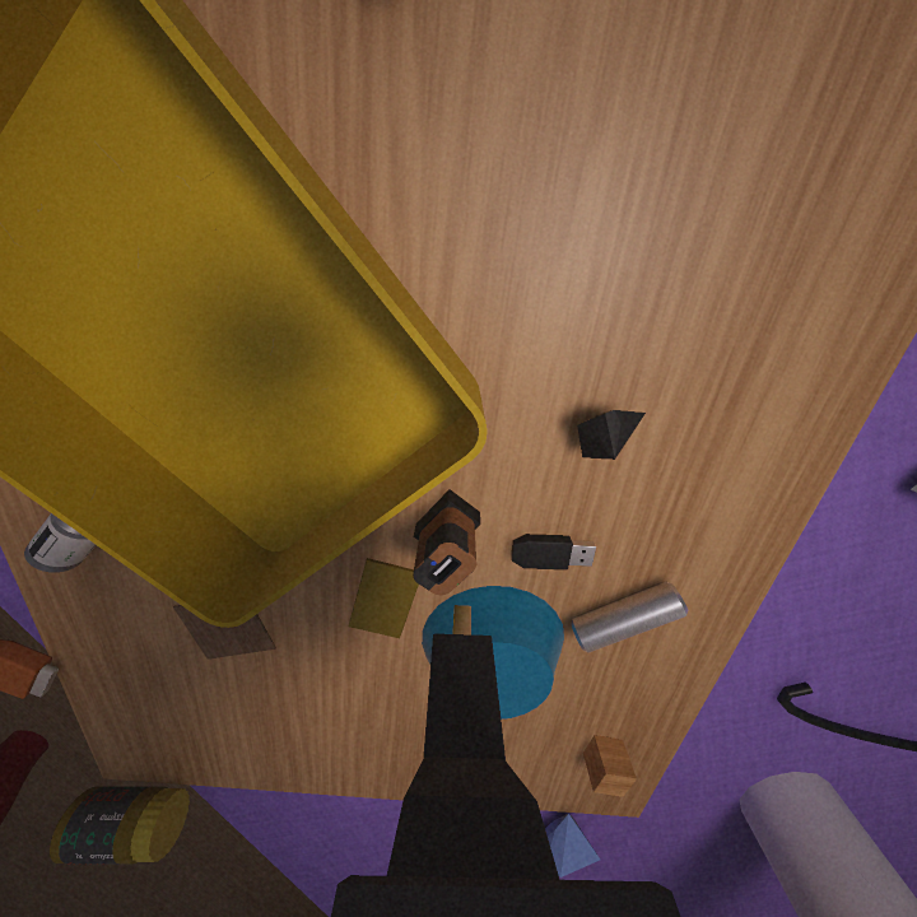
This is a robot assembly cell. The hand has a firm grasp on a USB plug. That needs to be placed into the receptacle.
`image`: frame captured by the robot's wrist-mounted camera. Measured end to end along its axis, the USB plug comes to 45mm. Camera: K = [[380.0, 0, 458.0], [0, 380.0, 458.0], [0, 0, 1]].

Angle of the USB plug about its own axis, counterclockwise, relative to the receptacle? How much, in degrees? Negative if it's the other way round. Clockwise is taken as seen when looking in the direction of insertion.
38

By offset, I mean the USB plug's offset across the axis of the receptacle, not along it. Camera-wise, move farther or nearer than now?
Farther

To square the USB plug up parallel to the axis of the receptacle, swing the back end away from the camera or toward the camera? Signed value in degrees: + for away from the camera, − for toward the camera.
0

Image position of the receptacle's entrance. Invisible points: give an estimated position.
[444, 569]

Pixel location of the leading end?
[461, 621]

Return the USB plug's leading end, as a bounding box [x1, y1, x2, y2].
[452, 604, 471, 638]

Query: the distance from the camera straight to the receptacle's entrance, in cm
15.5 cm

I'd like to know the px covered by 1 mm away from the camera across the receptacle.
2.0

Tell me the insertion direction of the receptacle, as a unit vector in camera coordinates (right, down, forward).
[0.01, -0.40, 0.92]

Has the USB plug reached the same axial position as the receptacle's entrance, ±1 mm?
No

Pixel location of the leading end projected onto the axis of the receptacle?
[438, 667]

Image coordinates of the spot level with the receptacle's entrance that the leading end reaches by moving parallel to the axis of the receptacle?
[461, 531]
